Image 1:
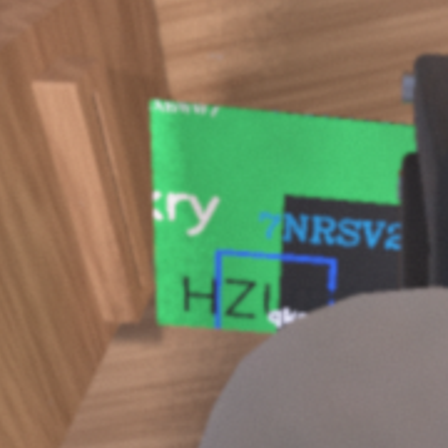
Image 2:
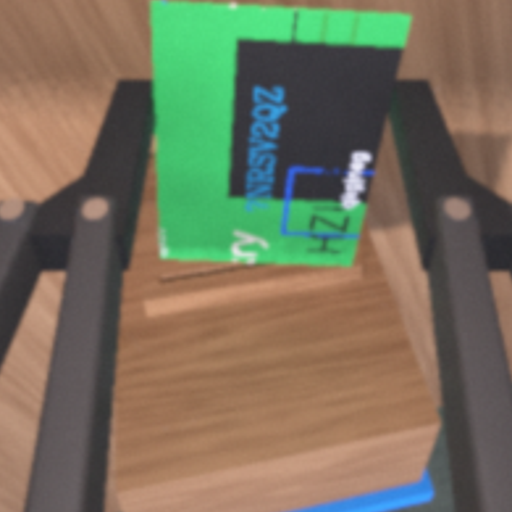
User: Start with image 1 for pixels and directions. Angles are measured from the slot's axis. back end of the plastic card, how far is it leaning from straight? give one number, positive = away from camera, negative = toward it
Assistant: +3°
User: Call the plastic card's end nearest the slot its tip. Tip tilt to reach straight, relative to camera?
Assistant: 3° away from the camera.
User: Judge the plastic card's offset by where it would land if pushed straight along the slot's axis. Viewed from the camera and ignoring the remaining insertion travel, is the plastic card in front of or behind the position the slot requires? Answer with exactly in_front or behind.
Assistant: in_front
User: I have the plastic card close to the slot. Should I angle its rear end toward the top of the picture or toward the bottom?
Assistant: Top
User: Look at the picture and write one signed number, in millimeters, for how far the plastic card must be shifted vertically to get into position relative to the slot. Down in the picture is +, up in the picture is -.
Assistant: -3.4 mm
